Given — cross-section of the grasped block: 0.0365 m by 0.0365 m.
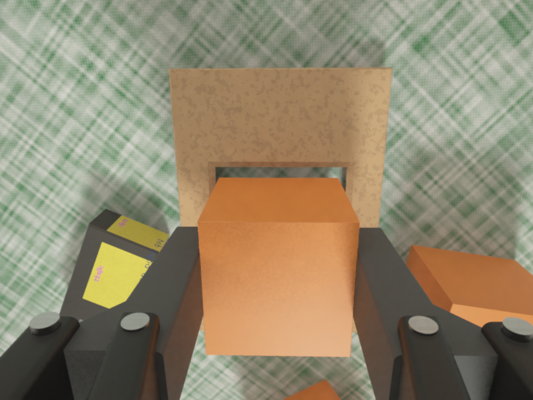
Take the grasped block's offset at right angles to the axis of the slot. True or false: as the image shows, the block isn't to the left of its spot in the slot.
False
